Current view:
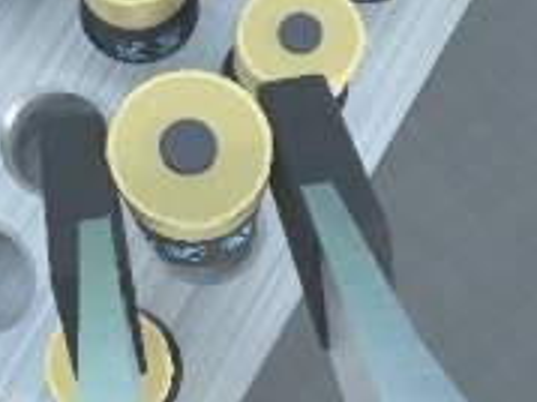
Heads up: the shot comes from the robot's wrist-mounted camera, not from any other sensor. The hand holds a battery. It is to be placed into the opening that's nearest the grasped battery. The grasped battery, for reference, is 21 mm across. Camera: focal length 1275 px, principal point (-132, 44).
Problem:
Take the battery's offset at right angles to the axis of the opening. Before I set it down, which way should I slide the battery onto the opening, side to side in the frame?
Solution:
Right

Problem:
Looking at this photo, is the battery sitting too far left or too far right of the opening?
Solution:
It's sitting too far left.

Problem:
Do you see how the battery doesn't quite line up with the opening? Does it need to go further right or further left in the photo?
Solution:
It needs to go further right.
